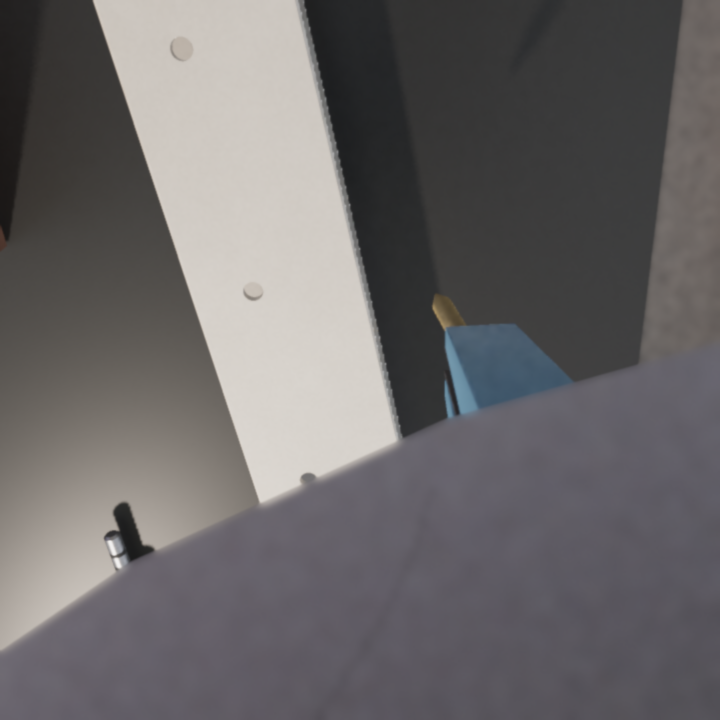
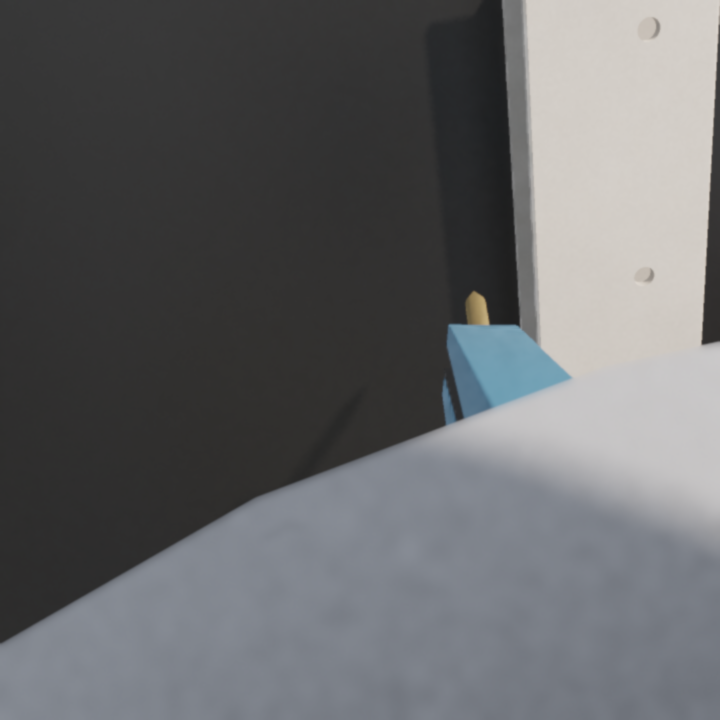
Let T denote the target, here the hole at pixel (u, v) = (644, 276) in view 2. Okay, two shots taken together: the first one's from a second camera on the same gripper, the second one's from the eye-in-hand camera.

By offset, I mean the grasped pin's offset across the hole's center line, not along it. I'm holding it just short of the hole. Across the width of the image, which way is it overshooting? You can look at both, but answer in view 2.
To the left.
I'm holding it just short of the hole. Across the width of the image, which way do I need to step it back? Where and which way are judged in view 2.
To the right.
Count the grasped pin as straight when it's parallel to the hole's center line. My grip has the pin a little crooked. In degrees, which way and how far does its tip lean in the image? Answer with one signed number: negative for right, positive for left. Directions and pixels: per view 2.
-6°
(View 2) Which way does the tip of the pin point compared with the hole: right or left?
Right
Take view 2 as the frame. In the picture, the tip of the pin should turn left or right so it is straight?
left
